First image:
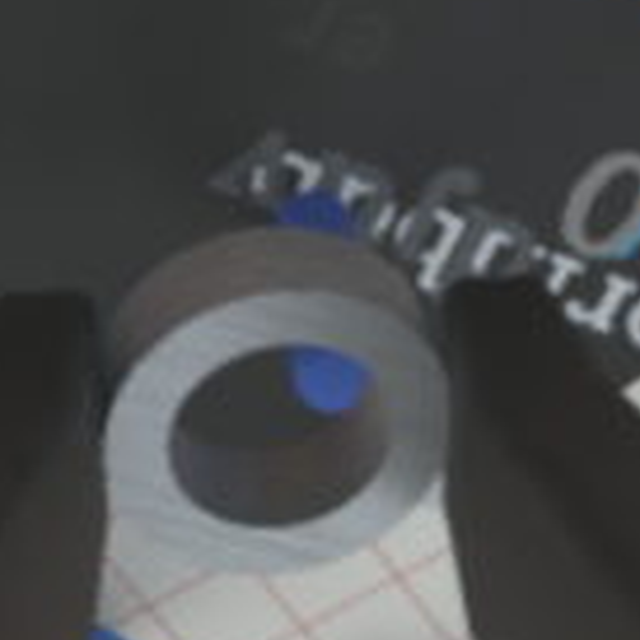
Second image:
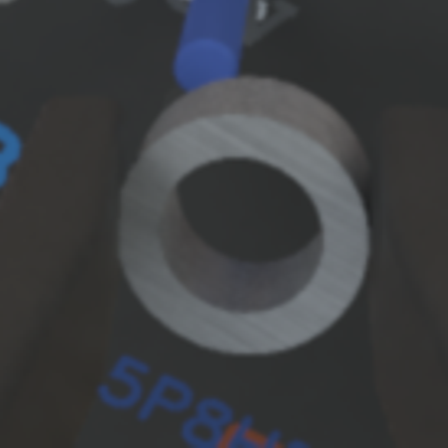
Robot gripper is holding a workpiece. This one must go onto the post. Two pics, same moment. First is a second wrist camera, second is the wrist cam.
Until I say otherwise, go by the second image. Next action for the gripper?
Tilt the workpiece's tail end 5° right, pivoting on its leading end. Move the workpiece 6.7 mm left and 7.2 mm towards the camera. Then push it straight on.
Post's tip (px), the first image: (337,379)
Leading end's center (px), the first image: (264,365)
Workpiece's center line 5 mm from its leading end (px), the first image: (274,408)
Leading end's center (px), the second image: (253,189)
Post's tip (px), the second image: (205,71)
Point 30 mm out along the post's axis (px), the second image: (171,241)
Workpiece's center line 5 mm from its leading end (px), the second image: (246,216)
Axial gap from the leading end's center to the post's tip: 8.9 mm
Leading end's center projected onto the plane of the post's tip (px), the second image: (258,143)
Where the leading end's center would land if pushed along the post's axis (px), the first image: (257,298)
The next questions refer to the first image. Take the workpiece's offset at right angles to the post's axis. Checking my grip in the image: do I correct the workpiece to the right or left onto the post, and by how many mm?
Right, 5.3 mm
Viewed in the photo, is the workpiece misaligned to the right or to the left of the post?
Left
